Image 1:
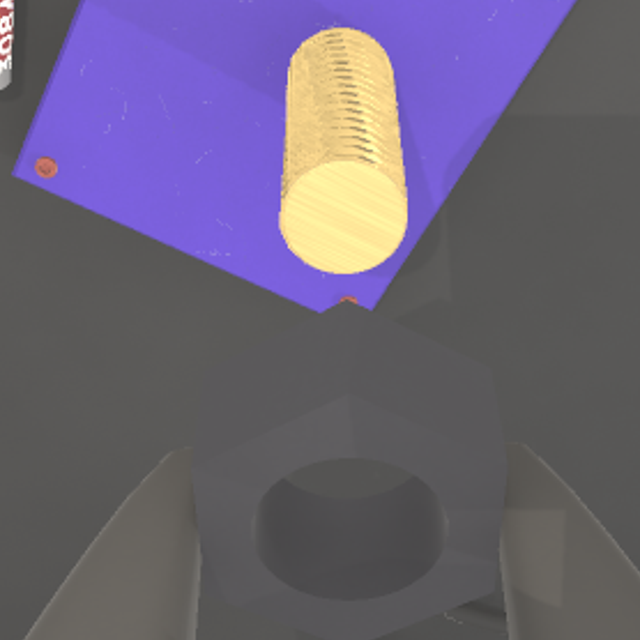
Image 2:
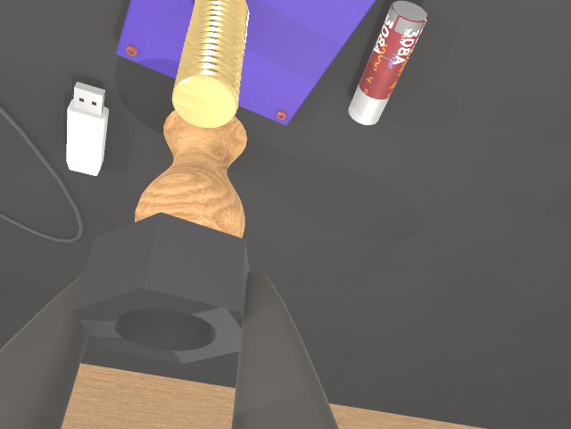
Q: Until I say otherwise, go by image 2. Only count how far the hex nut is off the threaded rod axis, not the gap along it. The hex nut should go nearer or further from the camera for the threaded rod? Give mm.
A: Nearer, 1.6 mm.
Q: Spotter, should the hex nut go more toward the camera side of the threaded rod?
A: Yes
